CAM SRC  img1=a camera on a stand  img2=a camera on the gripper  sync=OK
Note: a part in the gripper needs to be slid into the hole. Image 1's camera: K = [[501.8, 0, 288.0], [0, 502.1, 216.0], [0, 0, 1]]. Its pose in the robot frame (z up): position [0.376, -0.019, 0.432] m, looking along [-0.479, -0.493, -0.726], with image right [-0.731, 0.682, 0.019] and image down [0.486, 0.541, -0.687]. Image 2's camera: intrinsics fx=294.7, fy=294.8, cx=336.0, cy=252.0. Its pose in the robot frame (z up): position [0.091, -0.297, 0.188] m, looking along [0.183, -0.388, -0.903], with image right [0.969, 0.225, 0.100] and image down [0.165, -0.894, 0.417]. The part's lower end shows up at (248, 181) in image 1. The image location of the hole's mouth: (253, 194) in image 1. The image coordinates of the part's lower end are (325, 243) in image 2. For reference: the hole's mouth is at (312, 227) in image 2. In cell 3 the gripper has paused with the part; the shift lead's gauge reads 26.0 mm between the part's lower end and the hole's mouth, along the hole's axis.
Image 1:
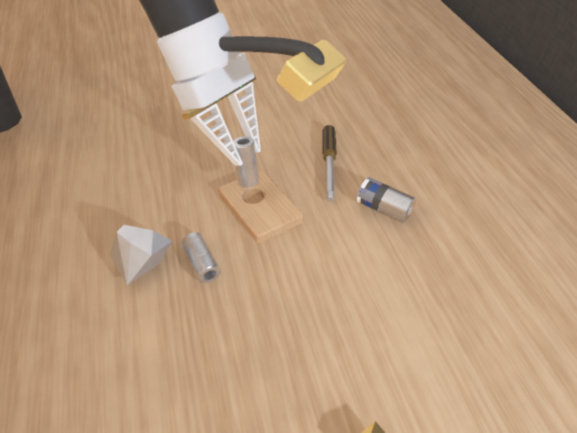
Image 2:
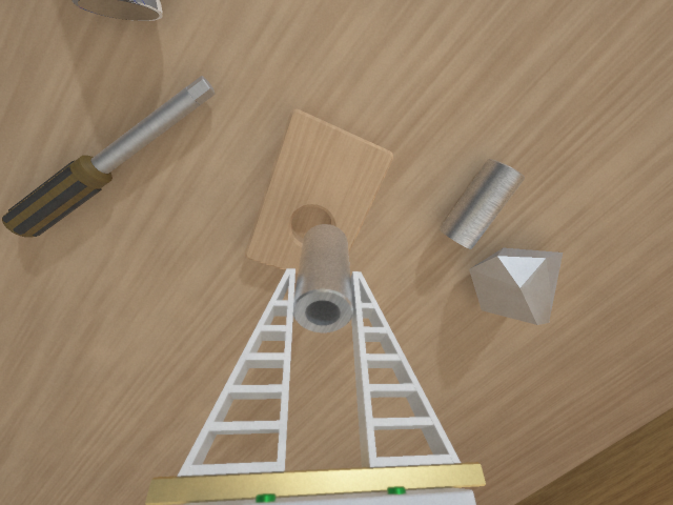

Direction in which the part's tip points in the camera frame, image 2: [-0.01, -0.56, 0.83]
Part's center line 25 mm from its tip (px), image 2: (324, 271)
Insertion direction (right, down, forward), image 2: [-0.10, -0.42, 0.90]
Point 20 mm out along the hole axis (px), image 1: (252, 182)
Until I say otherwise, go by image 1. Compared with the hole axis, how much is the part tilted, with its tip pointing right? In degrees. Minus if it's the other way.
4
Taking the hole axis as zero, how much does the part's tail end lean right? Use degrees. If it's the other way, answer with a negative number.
-4
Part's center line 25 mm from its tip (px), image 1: (246, 163)
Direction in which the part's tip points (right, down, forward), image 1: [0.07, 0.79, 0.60]
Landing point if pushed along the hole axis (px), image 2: (322, 227)
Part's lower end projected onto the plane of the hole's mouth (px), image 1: (249, 197)
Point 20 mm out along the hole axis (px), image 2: (312, 239)
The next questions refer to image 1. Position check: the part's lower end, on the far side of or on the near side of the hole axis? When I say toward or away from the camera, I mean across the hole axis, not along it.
Near side
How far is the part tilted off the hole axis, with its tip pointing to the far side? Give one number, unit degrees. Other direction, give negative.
-10
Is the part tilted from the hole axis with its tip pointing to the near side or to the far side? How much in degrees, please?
Near side, 10 degrees
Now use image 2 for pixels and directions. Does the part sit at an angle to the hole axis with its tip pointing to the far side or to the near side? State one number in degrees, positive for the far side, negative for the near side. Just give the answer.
-9
